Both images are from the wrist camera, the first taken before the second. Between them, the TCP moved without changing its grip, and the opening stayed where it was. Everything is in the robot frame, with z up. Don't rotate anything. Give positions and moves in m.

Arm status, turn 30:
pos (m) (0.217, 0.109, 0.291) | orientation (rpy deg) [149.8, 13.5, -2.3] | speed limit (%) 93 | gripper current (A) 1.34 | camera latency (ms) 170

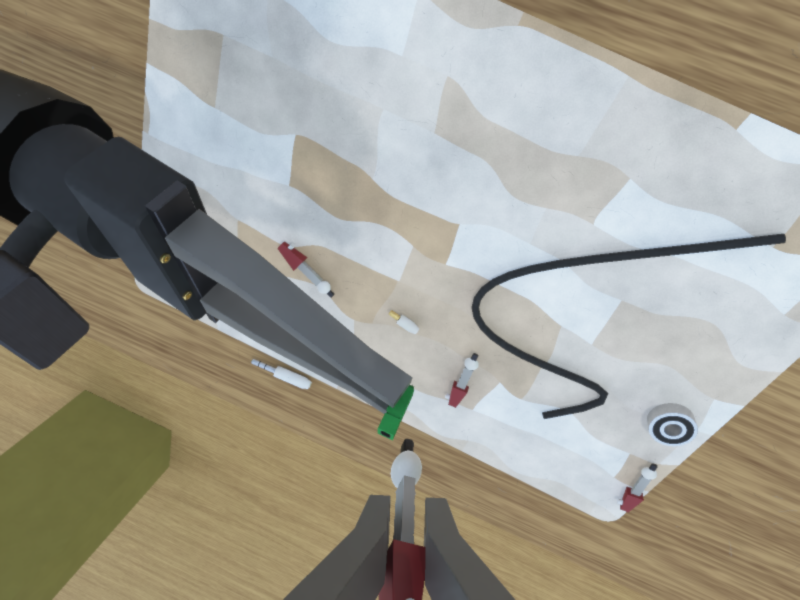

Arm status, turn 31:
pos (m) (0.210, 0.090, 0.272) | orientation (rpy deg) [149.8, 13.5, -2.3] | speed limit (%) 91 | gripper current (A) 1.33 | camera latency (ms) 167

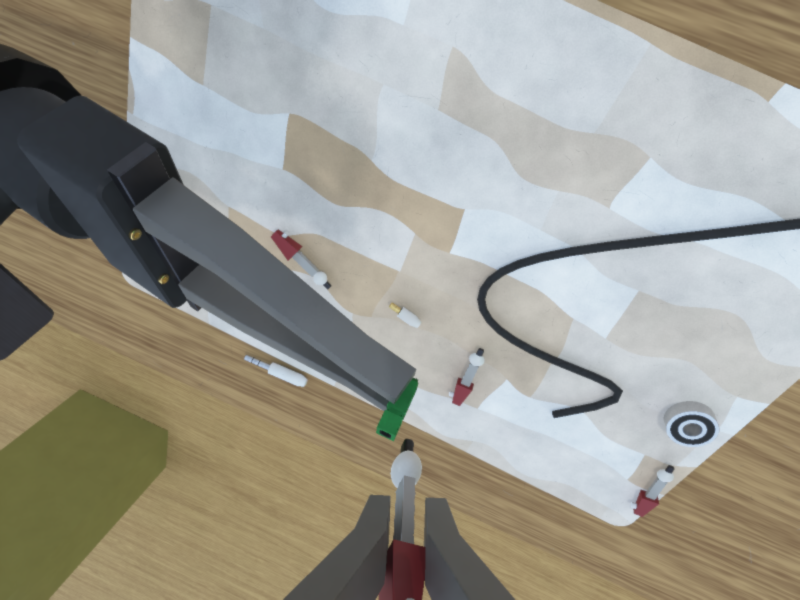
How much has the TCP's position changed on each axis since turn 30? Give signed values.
(-0.007, -0.019, -0.019)
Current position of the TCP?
(0.210, 0.090, 0.272)
